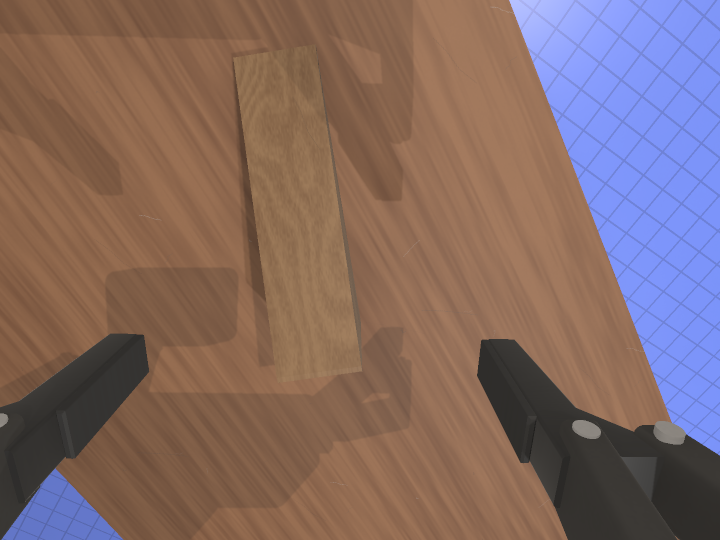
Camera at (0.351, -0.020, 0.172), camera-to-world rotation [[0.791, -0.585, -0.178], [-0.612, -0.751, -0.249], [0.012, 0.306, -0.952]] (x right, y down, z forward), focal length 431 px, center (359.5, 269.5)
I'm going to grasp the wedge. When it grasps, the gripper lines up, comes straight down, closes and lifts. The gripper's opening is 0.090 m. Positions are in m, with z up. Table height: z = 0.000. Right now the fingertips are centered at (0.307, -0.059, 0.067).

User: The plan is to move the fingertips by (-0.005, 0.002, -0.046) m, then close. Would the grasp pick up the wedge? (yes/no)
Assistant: yes

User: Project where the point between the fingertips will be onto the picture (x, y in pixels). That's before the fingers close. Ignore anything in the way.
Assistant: (310, 297)
